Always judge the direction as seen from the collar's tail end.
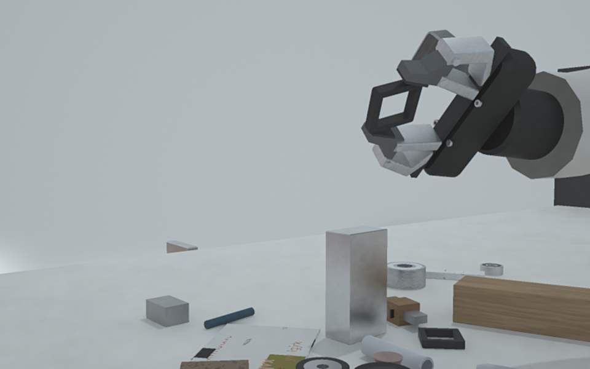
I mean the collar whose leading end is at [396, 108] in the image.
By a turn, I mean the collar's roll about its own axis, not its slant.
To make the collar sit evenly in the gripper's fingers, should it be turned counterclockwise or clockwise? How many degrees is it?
19 degrees counterclockwise
